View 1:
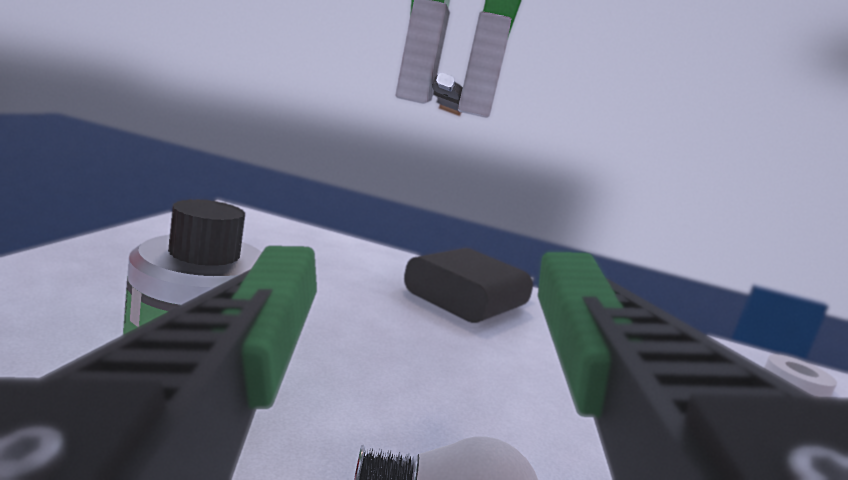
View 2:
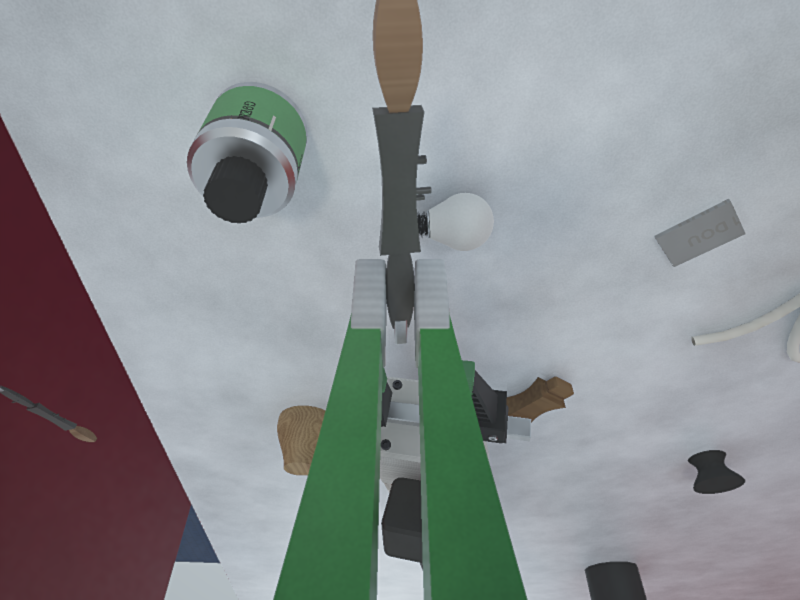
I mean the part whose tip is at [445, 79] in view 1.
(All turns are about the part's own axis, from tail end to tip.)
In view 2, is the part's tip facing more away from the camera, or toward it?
Away
